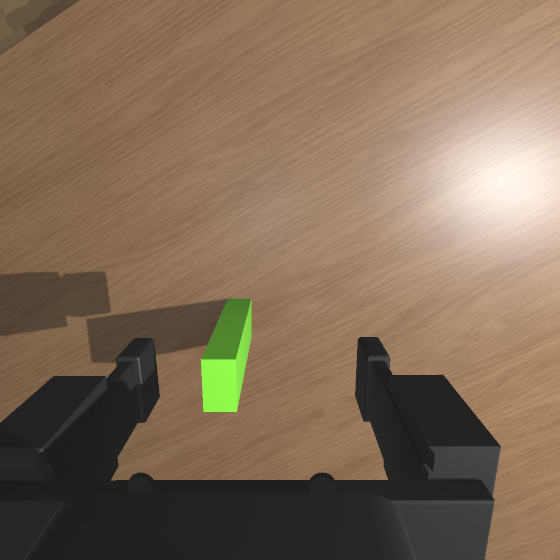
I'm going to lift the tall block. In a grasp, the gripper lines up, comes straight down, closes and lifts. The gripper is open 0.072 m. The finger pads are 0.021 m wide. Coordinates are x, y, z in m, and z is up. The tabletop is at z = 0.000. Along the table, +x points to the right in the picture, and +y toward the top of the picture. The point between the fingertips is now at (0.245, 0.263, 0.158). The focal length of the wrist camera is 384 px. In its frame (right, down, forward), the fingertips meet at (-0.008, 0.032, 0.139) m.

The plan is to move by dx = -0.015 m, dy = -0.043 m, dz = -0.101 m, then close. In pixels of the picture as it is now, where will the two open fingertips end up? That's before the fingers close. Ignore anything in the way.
(188, 352) and (299, 351)

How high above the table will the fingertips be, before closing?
0.057 m

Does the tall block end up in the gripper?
Yes.
